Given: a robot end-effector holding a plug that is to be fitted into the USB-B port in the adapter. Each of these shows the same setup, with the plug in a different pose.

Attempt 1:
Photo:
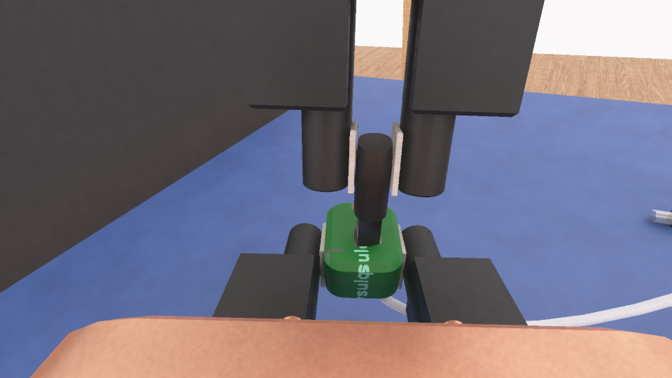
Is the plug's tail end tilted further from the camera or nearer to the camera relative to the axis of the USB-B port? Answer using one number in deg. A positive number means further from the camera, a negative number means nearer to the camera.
0
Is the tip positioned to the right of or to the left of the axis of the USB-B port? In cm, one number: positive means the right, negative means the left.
0.01

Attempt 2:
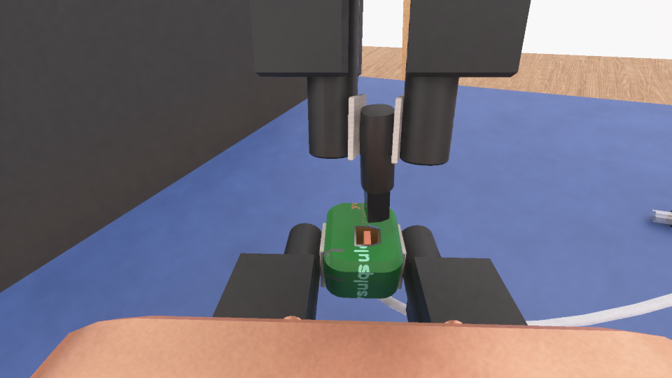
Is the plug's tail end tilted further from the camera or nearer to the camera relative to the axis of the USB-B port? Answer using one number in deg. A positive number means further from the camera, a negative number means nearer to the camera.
4
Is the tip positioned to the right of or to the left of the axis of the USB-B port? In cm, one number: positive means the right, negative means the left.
0.25

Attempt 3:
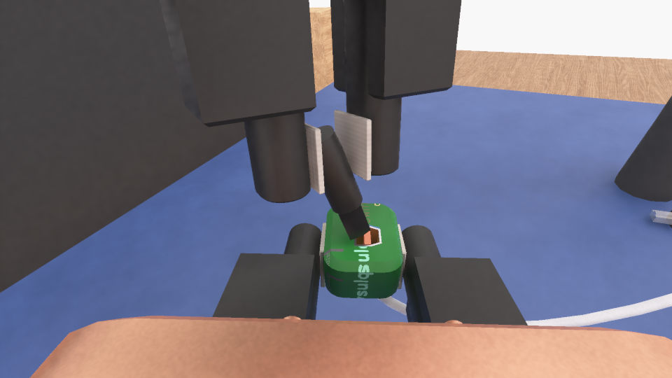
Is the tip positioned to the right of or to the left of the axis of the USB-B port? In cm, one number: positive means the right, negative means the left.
-0.31
